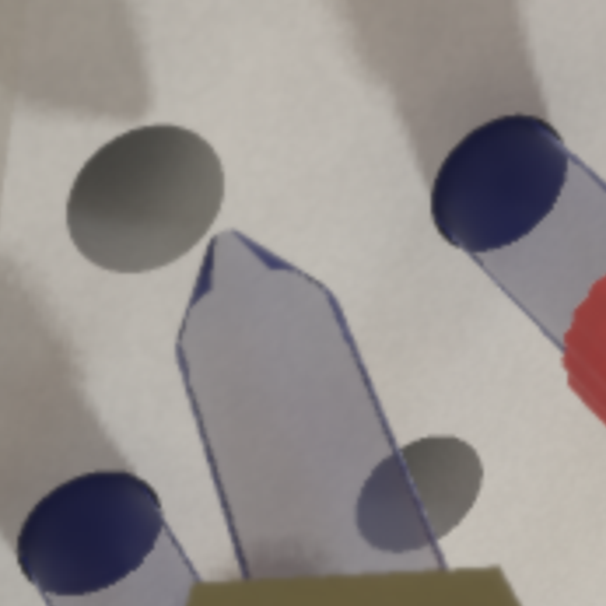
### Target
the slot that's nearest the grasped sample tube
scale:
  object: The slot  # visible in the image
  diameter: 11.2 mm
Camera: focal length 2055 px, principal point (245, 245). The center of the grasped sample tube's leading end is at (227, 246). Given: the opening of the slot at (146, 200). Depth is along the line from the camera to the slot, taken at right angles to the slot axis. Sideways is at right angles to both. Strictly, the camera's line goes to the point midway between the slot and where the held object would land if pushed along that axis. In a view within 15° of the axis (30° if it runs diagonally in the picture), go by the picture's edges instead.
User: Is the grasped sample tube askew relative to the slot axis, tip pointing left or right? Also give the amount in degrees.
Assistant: right, 12°

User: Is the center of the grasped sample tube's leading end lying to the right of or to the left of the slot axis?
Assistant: right

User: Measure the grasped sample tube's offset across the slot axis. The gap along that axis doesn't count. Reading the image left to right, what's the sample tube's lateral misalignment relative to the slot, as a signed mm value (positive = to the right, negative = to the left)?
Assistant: +2.3 mm
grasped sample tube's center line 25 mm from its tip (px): (326, 523)
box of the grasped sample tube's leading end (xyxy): [207, 229, 246, 262]
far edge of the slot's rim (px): (187, 252)
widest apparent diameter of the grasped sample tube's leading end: 41 px
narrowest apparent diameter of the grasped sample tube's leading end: 31 px
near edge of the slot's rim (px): (103, 145)
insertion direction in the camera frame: [-0.39, -0.49, 0.78]
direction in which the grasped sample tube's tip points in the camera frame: [-0.22, -0.59, 0.77]

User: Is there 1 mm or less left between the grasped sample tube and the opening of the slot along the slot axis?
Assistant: no
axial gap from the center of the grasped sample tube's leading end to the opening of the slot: 8.6 mm
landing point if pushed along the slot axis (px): (176, 182)
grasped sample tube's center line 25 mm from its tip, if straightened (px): (408, 476)
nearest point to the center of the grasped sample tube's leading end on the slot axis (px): (195, 265)
